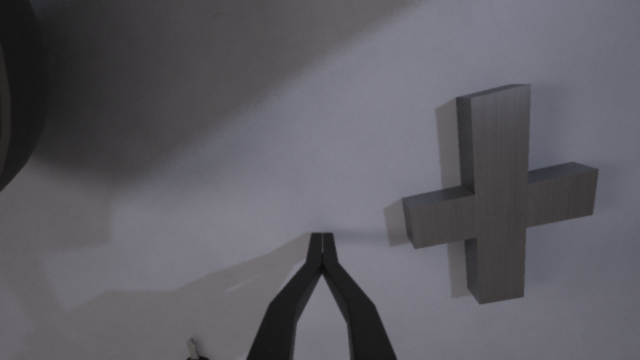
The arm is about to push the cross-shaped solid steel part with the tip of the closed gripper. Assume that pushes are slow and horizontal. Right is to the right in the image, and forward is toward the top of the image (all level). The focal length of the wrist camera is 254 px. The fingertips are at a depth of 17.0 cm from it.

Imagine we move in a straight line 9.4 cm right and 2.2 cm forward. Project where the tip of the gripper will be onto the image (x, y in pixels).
[470, 209]

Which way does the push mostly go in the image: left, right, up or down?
right

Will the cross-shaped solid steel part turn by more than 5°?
No
